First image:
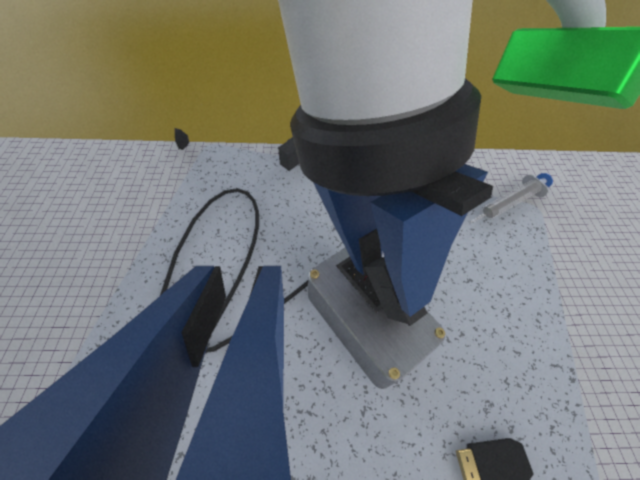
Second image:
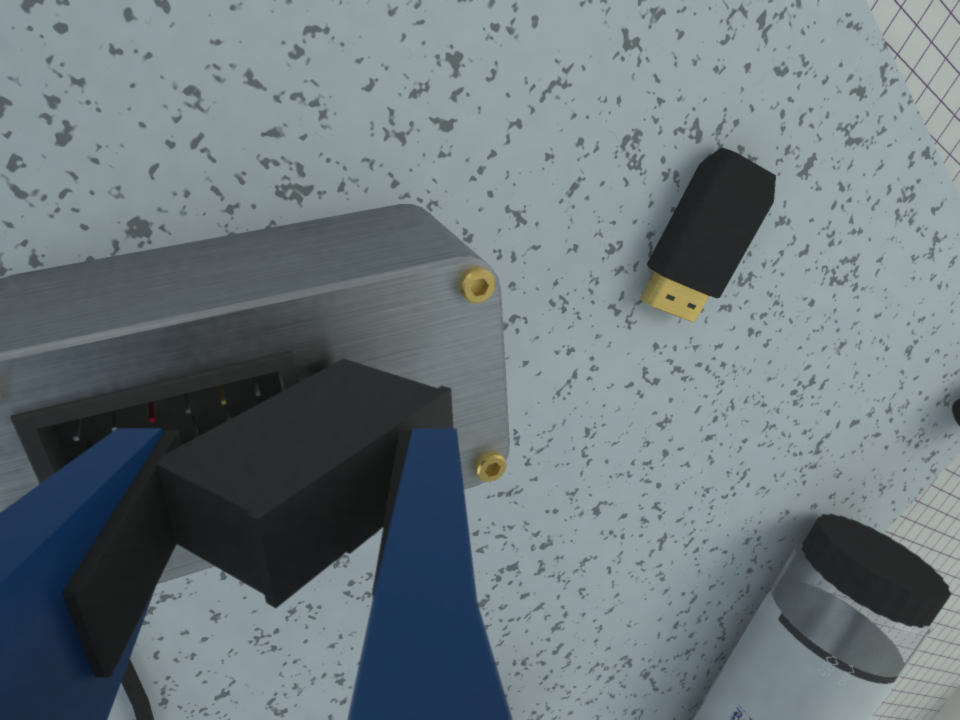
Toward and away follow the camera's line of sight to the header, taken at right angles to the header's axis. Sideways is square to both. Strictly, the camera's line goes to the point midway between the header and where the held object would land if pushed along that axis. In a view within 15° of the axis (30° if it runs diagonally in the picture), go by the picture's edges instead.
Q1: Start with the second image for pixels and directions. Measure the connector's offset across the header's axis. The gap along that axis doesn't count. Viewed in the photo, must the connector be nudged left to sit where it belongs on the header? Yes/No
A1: Yes

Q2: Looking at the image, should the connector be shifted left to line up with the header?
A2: Yes

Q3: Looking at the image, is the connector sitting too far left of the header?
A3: No

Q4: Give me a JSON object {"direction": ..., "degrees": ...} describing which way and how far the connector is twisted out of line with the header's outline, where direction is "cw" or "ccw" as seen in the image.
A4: {"direction": "cw", "degrees": 3}

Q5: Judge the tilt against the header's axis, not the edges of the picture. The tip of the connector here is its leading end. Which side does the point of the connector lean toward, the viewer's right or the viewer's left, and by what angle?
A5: The viewer's left, 33°

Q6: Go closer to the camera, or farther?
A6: Farther.

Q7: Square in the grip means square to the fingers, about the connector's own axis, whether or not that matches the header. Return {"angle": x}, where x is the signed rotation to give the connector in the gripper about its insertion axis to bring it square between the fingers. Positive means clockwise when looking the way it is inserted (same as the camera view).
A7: {"angle": 3}

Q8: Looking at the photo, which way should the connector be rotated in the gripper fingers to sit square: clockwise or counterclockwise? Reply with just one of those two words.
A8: clockwise

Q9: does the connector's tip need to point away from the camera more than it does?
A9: no
